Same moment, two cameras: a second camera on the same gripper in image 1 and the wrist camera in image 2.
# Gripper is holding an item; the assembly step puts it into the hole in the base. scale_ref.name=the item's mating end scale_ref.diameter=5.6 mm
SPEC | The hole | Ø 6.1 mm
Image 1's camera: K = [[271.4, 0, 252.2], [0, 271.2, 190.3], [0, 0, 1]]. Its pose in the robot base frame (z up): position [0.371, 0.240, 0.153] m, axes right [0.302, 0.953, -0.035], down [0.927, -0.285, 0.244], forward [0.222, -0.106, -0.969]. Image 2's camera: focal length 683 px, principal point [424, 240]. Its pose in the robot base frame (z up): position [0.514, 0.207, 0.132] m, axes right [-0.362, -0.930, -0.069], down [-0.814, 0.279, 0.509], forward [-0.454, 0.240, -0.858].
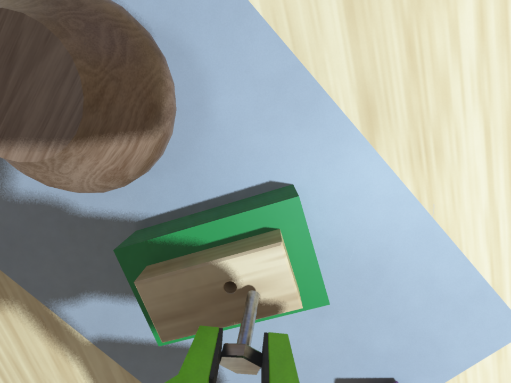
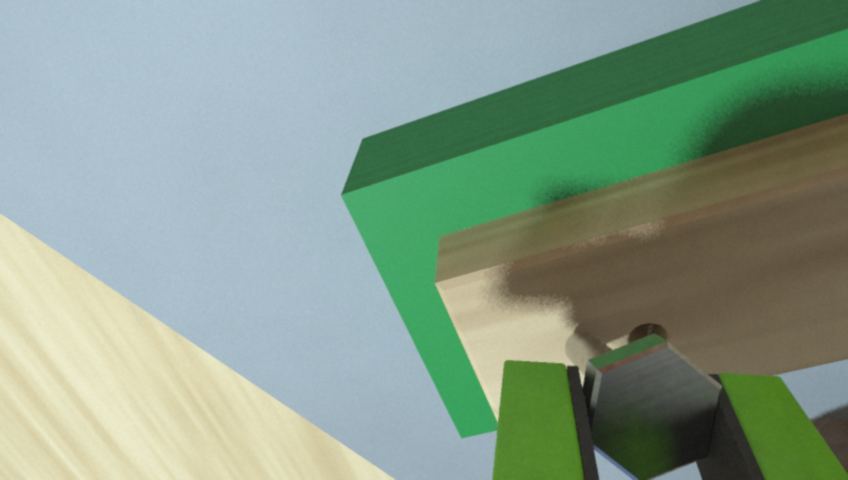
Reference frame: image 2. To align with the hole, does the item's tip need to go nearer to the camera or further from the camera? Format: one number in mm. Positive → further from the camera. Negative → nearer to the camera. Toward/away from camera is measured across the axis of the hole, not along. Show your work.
Image 2: tip at [582, 347], hole at [648, 339]
Image 1: tip at [253, 294], hole at [230, 287]
Let g be the gap along the axis, d the offset away from image 2's camera, and s the offset to the right in image 2
s ≈ -10.3 mm
In image 2 it looks -1.4 mm out along the axis: 0.65 g + 0.76 d + 0.05 s = -1.4
In image 1 it looks 0.8 mm out along the axis: 0.56 g - 0.74 d + 0.37 s = 0.8
Solving: g = 3.1 mm, d = -3.9 mm
Final answer: 3.9
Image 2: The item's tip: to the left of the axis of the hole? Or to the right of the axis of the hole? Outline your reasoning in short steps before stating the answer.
Tip at [582, 347], hole at [648, 339]
Gap along the axis ≈ 3.1 mm
Pushed straight in, it lands at [579, 335]
Its miss has a component of 65.1 px to the left
Scale that way ≈ 6.3 px/mm
Offset = 65.1 / 6.3 = 10.3 mm
Final answer: Left
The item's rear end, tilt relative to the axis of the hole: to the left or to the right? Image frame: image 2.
Right
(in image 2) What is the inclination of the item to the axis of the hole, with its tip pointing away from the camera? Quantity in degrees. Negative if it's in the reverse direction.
21
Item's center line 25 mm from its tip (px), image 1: [242, 353]
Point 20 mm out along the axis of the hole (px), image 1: [224, 317]
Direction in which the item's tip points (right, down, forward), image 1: [0.18, -0.61, 0.77]
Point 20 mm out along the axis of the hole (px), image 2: [679, 431]
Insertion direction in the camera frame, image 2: [0.07, -0.51, 0.86]
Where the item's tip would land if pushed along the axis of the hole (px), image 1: [253, 290]
